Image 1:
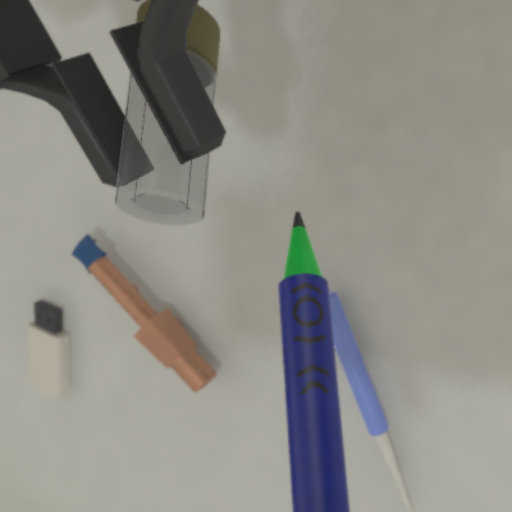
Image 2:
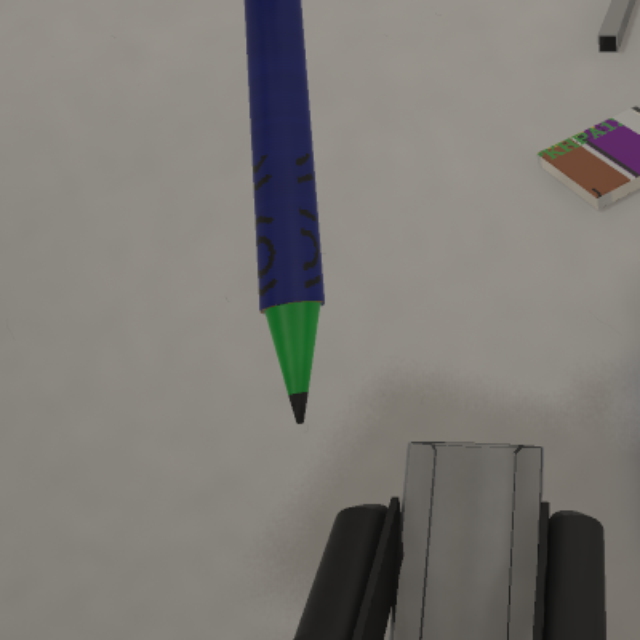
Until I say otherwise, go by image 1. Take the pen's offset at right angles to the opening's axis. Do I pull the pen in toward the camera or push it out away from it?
Push it out away from the camera, 12 mm.
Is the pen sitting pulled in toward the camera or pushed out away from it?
Pulled in toward the camera, 12 mm.
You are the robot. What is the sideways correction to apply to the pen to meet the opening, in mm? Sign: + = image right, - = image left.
-27 mm
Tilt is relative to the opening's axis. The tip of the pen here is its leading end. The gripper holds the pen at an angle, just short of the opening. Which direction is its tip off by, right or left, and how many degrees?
Left, 5 degrees
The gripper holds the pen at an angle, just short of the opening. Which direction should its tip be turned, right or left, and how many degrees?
Right, 5 degrees
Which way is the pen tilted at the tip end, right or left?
Left
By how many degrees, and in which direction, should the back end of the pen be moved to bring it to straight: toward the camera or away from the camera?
11°, away from the camera
